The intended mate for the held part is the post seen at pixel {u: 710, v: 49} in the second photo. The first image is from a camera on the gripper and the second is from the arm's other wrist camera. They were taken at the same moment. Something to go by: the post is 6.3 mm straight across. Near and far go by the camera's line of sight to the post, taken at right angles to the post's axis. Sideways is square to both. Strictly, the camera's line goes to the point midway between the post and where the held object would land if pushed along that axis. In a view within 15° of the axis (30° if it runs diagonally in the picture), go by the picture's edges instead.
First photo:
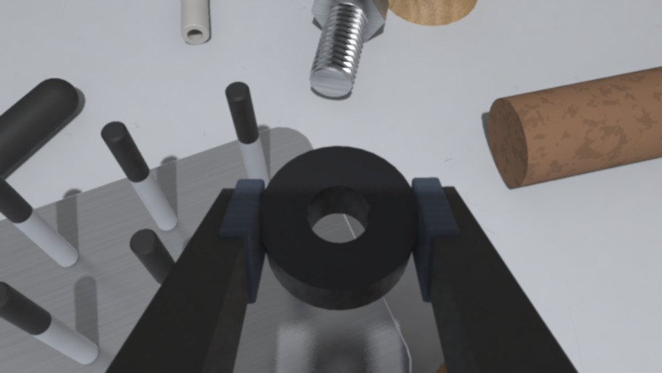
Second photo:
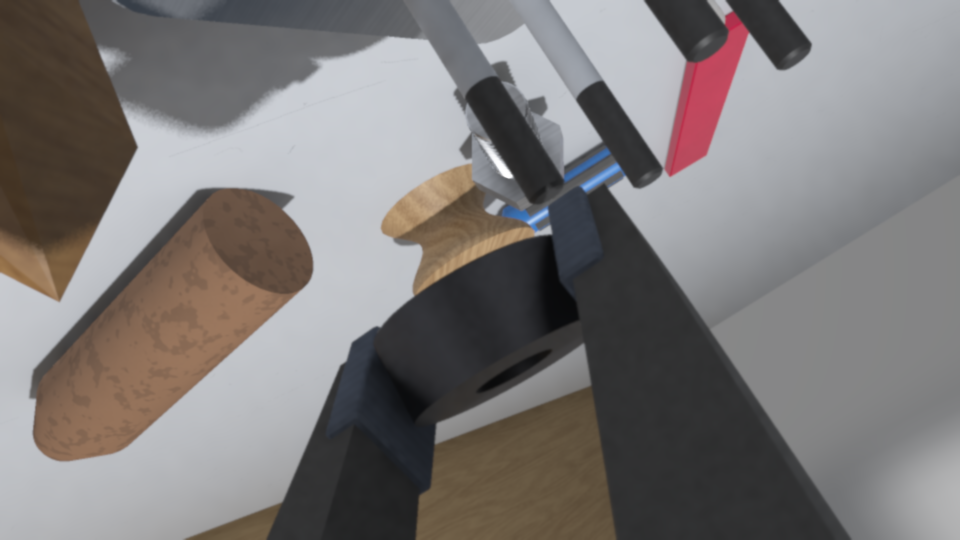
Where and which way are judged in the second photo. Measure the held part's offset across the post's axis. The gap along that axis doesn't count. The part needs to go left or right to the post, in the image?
Right
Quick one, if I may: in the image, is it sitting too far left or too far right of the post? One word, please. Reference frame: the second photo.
left
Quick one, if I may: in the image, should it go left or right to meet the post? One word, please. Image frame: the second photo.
right
